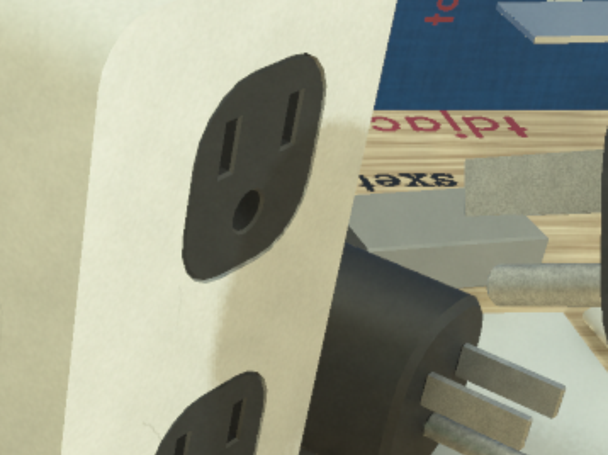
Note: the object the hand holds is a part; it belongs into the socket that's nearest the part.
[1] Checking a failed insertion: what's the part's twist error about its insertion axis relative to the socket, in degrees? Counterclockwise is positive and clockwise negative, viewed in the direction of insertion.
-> -18°
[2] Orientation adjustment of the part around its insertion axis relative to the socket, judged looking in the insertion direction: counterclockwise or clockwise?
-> counterclockwise
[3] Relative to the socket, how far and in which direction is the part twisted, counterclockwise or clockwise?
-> It's twisted 18° clockwise.
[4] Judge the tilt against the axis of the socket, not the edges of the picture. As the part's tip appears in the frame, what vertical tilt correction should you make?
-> Tip tilted up
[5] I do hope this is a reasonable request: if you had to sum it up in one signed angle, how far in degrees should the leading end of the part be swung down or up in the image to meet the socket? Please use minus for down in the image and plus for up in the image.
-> +22°
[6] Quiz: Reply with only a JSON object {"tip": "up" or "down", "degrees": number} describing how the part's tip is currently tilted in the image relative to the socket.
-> {"tip": "down", "degrees": 22}
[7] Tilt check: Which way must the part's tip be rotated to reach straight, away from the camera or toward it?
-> The tip must be rotated 11° toward the camera.
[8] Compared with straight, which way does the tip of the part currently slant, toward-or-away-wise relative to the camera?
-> Away from the camera
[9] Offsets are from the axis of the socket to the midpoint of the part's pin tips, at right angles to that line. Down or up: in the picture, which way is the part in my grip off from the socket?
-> up
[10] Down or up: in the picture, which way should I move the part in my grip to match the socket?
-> down
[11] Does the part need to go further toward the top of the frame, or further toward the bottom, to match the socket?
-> Further toward the bottom
